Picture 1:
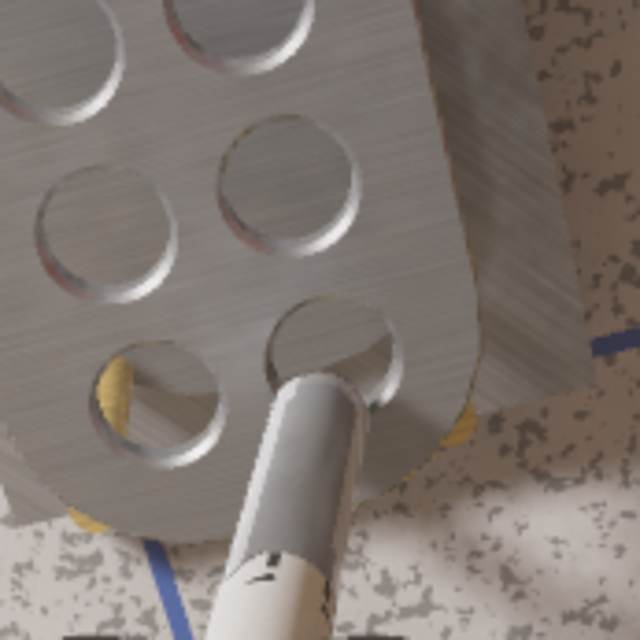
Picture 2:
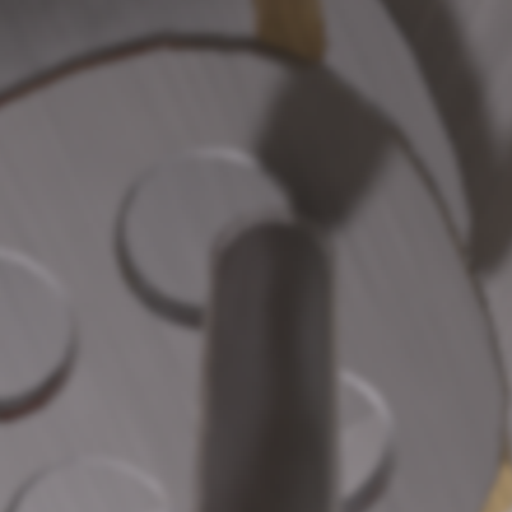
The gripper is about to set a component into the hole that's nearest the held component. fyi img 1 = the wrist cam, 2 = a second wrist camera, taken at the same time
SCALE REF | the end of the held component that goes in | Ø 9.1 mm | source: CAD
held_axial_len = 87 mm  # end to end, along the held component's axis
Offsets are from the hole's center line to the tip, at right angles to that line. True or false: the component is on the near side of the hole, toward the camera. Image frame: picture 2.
False

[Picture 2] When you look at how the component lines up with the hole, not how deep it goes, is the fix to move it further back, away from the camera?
No

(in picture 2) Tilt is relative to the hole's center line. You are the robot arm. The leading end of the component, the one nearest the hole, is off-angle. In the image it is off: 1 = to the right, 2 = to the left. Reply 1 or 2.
1

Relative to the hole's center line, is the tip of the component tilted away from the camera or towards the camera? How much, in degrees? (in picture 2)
Towards, 7 deg
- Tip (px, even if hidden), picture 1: (320, 415)
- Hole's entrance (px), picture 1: (334, 360)
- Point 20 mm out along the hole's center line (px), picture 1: (343, 446)
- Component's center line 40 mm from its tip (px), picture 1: (280, 591)
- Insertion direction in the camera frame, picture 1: [0.00, -0.51, 0.86]
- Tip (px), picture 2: (273, 262)
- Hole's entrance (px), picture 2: (208, 241)
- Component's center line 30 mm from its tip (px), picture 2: (266, 484)
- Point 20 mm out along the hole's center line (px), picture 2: (207, 344)
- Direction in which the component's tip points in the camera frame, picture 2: [0.03, -0.60, 0.80]
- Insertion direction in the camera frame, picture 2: [-0.01, -0.50, 0.86]
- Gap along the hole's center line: 2.9 mm
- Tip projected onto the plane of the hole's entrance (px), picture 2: (272, 248)
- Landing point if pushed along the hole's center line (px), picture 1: (319, 403)
